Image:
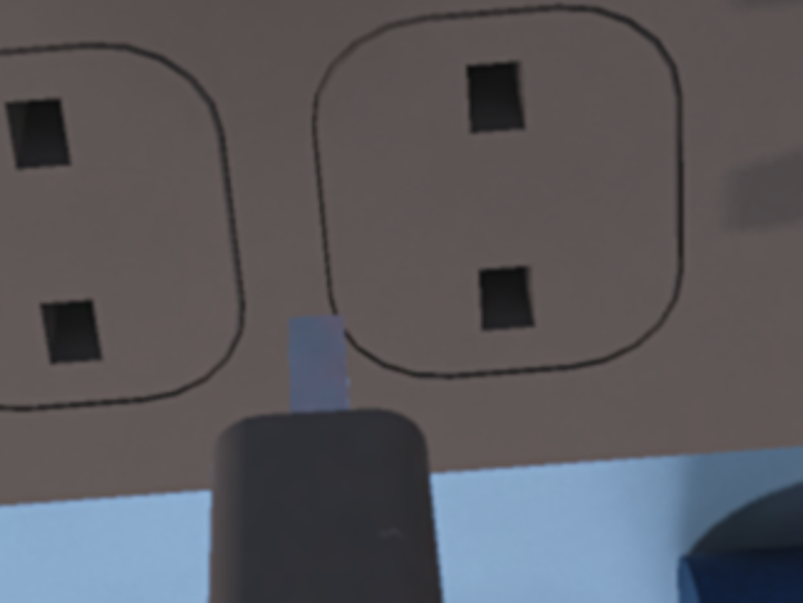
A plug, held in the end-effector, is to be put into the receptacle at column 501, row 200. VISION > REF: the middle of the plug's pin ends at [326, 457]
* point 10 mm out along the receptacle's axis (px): [515, 279]
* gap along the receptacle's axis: 26.5 mm
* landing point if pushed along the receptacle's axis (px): [316, 223]
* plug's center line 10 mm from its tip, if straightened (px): [331, 568]
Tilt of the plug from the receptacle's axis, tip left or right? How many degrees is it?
0°
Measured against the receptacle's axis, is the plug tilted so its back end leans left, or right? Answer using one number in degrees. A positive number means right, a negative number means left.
0
